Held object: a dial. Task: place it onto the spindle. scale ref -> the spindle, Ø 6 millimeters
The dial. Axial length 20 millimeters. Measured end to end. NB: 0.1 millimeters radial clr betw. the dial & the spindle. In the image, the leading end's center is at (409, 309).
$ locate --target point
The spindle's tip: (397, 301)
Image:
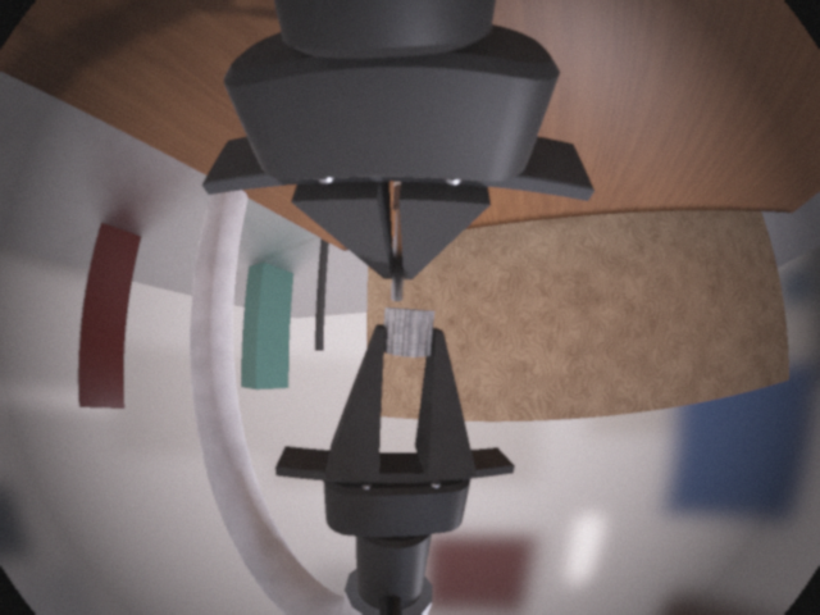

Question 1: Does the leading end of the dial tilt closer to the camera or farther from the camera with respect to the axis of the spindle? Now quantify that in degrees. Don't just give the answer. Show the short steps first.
If it were straight, the dial would be seen about 80° from end-on
It's seen about 92° from end-on
Its back end leans 92 - 80 = 12° farther from the camera, so its leading end points closer to the camera
Answer: 12 degrees closer
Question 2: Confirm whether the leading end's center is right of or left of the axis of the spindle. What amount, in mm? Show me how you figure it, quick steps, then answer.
Leading end at (409, 309), spindle at (397, 301)
Gap along the axis ≈ 4.7 mm
Pushed straight on, it lands at (410, 299)
Its miss has a component of 13.1 px right
Scale that way ≈ 2.11 px/mm
Offset = 13.1 / 2.11 = 6.2 mm
Answer: 6.2 mm right
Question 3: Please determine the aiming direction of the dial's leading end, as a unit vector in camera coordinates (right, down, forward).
[0.07, -1.00, -0.03]
